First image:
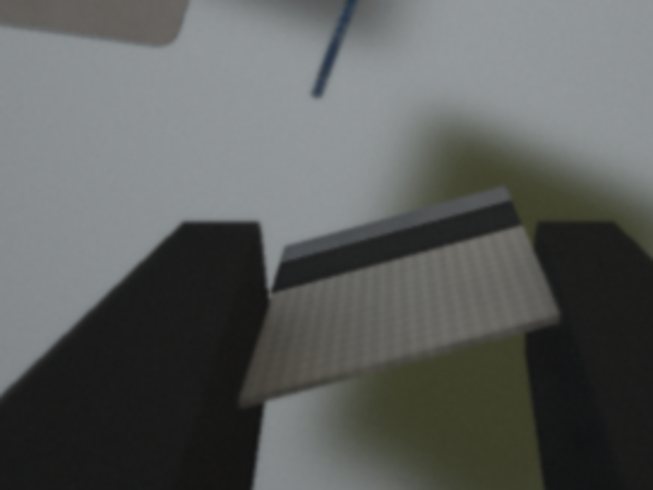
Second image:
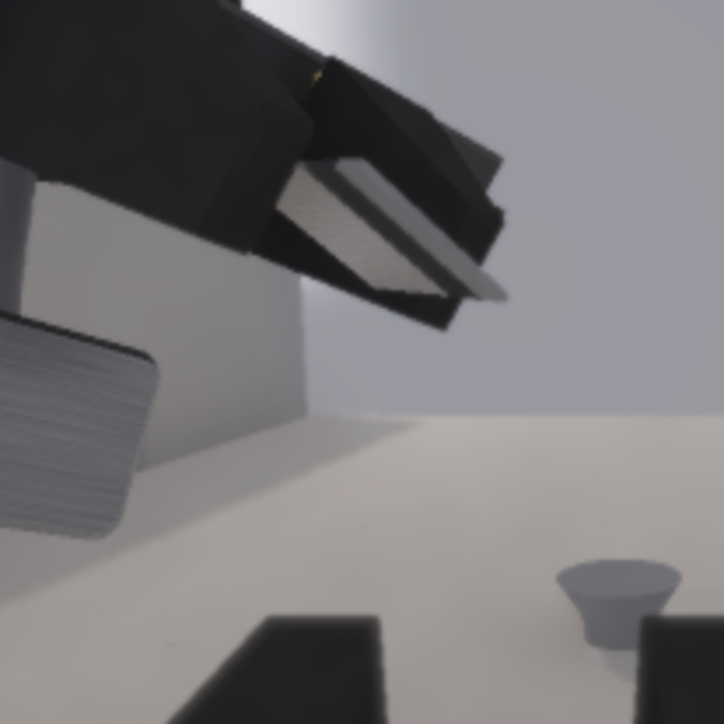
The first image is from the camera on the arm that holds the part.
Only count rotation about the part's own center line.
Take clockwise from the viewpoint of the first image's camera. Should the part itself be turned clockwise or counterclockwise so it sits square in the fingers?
Clockwise

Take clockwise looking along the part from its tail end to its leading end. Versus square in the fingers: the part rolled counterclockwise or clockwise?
Counterclockwise

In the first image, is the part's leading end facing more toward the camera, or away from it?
Away

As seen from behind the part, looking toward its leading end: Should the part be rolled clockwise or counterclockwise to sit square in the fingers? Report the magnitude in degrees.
15° clockwise
